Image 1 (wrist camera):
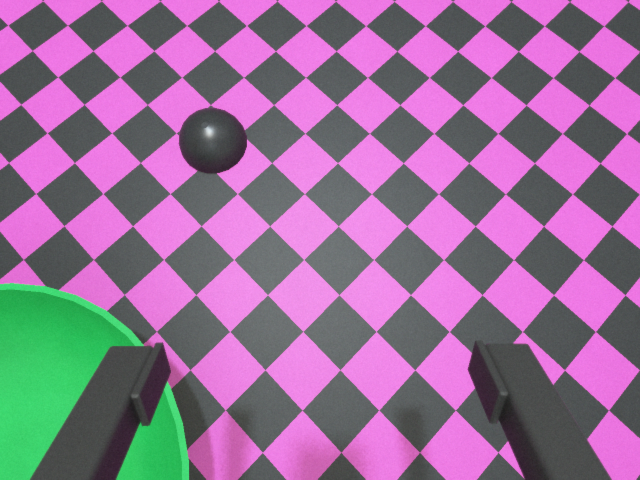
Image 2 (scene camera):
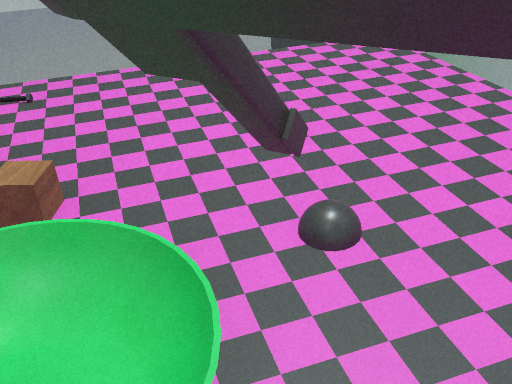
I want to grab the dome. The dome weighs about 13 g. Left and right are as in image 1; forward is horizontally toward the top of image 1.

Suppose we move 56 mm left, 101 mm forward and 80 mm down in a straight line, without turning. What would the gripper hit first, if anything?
Nothing
